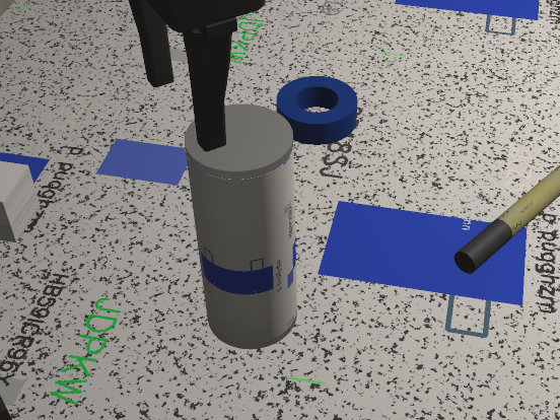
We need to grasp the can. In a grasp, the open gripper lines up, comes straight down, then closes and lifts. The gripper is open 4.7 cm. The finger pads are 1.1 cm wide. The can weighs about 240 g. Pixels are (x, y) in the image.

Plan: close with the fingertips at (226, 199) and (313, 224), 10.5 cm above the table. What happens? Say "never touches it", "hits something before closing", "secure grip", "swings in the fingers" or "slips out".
hits something before closing
